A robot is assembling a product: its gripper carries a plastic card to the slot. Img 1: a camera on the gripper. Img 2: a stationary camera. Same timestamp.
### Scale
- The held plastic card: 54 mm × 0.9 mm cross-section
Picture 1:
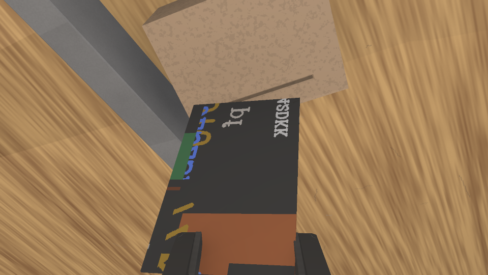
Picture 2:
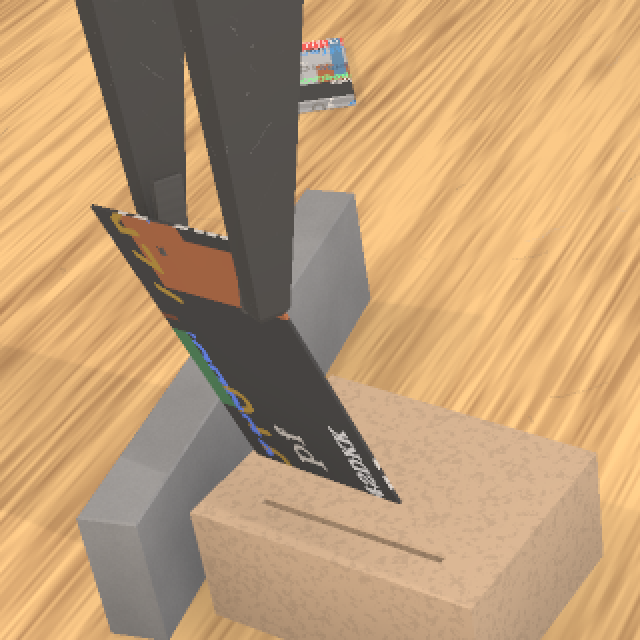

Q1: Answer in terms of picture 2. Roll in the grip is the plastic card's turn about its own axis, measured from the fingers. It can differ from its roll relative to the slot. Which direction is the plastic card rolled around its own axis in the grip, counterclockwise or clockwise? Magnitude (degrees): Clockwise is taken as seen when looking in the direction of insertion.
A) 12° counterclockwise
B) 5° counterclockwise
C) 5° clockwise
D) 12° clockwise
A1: A
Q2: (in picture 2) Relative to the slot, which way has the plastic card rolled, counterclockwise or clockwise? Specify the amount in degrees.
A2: clockwise, 9°
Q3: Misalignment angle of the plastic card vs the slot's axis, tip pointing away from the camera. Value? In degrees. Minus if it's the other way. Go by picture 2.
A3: +2
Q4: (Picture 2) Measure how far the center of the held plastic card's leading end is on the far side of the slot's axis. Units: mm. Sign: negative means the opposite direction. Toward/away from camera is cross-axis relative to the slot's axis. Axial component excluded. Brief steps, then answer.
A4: Picture 2: tip at [327, 477], slot at [350, 528]
Picture 1: tip at [245, 101], slot at [261, 93]
Let g be the gap along the axis, d the offset away from picture 2's camera, and s the offset to the right in picture 2
s ≈ -3.3 mm
In picture 2 it looks 13.6 mm out along the axis: 0.76 g + 0.65 d = 13.6
In picture 1 it looks 3.1 mm out along the axis: 0.44 g - 0.52 d - 0.74 s = 3.1
Solving: g = 11.0 mm, d = 8.1 mm
Answer: +8.1
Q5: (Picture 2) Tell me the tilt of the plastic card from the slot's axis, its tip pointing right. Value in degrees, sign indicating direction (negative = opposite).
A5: +17
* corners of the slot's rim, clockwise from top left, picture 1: [213, 108], [311, 76], [311, 79], [215, 110]
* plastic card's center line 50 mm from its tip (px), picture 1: [229, 186]
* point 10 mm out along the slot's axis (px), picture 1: [262, 102]
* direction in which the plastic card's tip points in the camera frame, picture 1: [0.12, -0.74, 0.66]
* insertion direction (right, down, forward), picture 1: [0.00, -0.54, 0.84]
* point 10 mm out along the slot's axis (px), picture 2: [344, 498]
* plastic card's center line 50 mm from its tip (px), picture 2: [236, 337]
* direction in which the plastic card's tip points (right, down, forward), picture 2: [0.33, 0.68, 0.65]
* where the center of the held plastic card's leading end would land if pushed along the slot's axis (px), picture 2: [333, 510]
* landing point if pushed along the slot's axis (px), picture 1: [245, 92]
